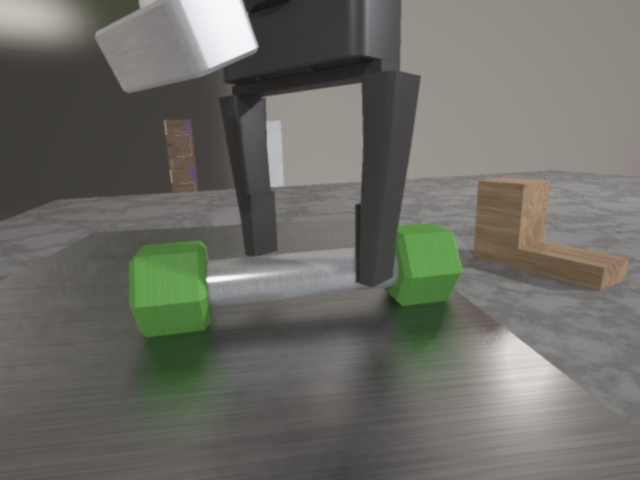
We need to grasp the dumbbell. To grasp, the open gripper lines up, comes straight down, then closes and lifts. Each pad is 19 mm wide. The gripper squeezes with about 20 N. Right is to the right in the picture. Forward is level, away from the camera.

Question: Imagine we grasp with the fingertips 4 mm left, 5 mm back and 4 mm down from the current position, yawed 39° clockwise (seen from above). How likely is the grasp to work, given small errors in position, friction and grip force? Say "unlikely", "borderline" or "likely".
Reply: borderline
